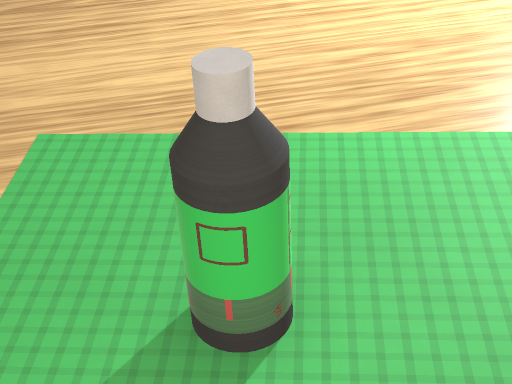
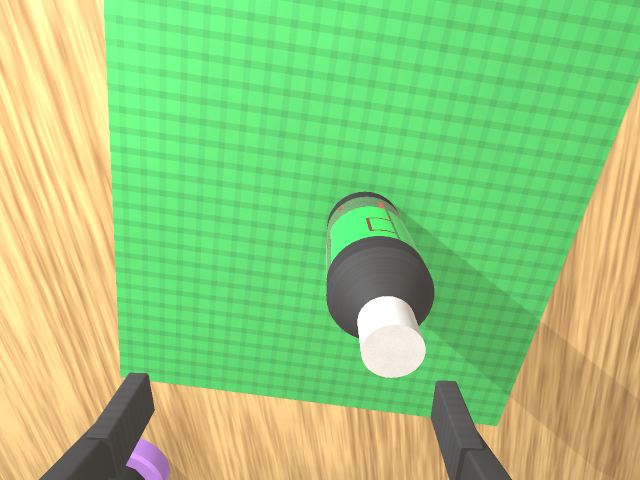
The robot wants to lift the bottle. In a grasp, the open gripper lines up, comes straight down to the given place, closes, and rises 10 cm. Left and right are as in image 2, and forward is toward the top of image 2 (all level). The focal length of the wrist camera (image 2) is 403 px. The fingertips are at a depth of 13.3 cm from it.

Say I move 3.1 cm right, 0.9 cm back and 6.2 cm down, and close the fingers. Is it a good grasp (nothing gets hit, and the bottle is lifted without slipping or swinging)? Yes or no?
Yes

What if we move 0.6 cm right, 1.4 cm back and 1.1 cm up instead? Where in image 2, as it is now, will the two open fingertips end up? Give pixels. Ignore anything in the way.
[164, 450] and [455, 458]

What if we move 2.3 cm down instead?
[176, 348] and [418, 354]
